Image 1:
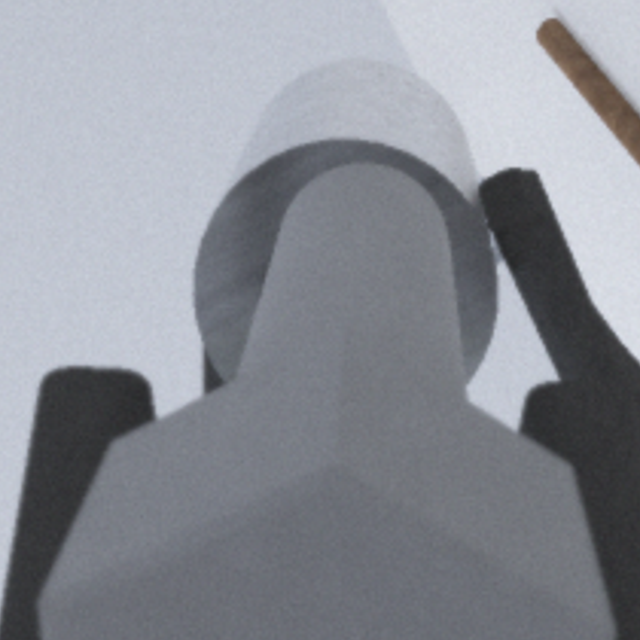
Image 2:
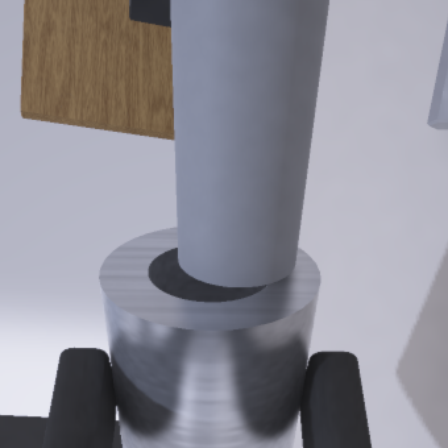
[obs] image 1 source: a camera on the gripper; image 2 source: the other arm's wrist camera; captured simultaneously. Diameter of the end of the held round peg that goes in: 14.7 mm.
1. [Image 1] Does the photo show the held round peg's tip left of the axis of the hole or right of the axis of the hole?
Right
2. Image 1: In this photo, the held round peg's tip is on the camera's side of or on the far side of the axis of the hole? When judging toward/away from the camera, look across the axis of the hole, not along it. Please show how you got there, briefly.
Image 1: tip at (363, 253), hole at (345, 301)
Image 2: tip at (236, 258), hole at (210, 270)
Let g be the gap along the axis, d the offset away from image 1's camera, and s the offset to the right in image 1
s ≈ 1.1 mm
In image 1 it looks -4.1 mm out along the axis: 0.3 g + 0.95 d - 0.02 s = -4.1
In image 2 it looks 1.5 mm out along the axis: 0.9 g - 0.37 d - 0.24 s = 1.5
Solving: g = 0.2 mm, d = -4.3 mm
So: Camera's side
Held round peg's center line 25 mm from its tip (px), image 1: (355, 353)
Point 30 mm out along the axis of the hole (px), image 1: (329, 437)
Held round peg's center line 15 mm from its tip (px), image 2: (243, 120)
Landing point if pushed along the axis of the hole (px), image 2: (236, 259)
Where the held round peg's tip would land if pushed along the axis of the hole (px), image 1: (363, 253)
